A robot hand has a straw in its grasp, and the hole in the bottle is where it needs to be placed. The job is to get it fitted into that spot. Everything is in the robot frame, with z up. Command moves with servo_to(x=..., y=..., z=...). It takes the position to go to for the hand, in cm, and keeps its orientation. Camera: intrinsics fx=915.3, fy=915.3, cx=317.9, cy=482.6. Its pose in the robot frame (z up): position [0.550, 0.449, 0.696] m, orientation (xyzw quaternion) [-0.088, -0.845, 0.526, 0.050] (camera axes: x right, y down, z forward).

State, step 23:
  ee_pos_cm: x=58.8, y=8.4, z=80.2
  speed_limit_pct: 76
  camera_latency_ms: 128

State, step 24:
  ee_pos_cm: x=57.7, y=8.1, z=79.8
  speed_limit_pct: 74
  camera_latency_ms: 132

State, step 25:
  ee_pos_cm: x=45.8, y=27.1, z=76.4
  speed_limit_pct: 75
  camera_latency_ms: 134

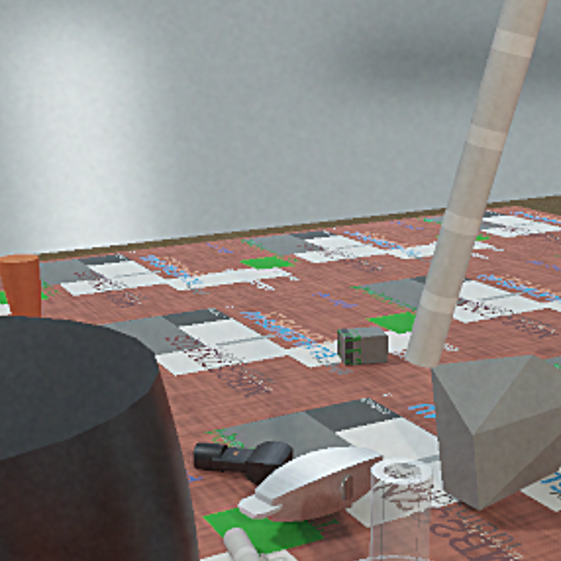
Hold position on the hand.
servo_to(x=45.8, y=27.1, z=76.4)

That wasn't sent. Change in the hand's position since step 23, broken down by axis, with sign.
x=-13.0, y=18.7, z=-3.8
